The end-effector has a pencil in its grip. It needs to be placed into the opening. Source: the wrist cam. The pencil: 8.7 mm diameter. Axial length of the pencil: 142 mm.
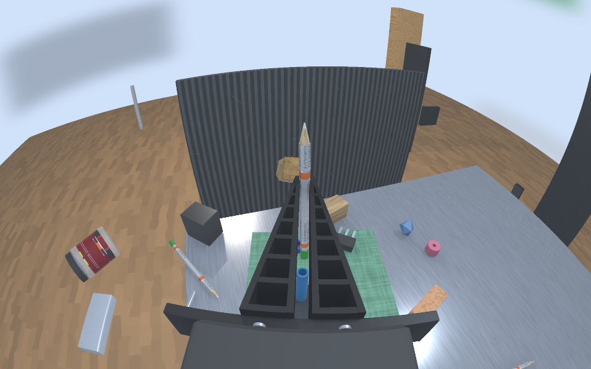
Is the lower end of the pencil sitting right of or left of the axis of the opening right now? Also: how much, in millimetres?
Right, 1 mm

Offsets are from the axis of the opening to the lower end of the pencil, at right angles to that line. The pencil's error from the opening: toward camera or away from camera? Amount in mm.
Away from camera, 5 mm.

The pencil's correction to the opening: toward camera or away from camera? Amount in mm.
Toward camera, 5 mm.

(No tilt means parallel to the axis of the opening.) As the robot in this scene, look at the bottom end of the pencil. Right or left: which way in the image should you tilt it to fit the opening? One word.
left

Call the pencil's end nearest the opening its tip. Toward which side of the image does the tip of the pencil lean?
Right

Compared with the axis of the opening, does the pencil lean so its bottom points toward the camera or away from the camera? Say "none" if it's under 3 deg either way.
none
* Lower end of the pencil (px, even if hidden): (304, 256)
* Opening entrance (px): (302, 272)
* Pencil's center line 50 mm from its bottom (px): (304, 221)
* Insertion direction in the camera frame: [-0.01, 0.81, 0.59]
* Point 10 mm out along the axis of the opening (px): (302, 266)
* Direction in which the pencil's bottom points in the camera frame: [0.02, 0.82, 0.58]
